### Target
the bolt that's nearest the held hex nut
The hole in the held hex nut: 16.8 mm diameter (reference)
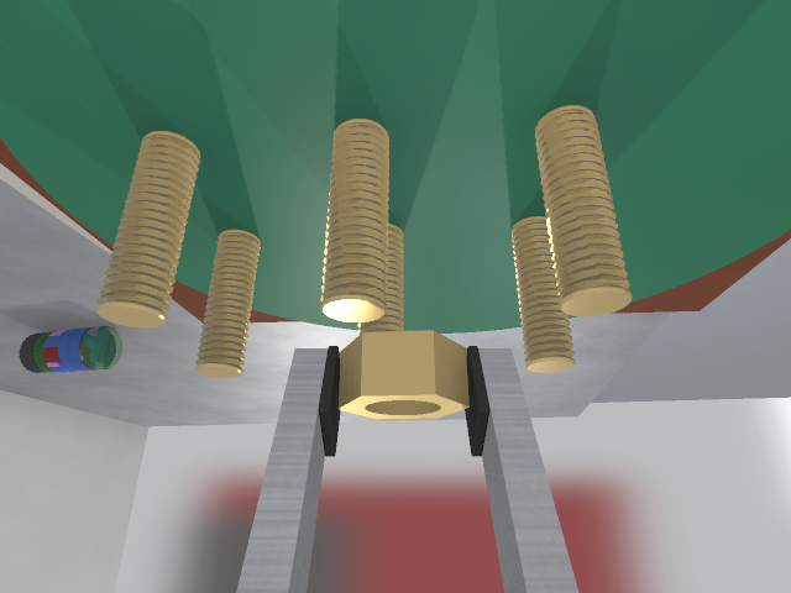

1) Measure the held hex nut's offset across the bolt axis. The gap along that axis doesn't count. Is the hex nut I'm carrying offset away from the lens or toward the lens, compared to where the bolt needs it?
It's offset away from the lens.
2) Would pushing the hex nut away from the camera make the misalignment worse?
Yes
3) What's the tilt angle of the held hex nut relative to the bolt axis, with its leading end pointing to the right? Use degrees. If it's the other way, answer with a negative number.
-0.4
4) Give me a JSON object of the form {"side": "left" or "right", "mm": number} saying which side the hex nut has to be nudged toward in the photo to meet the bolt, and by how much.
{"side": "left", "mm": 12}
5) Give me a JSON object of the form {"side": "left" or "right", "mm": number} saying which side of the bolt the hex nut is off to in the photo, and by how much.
{"side": "right", "mm": 12}
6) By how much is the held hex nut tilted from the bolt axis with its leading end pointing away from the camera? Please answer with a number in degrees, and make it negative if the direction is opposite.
0.1
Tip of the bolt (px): (353, 311)
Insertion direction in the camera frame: [0.01, -0.91, 0.41]
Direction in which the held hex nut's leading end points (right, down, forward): [0.00, -0.91, 0.41]
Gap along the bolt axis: 9 mm
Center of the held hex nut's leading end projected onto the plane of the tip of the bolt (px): (402, 315)
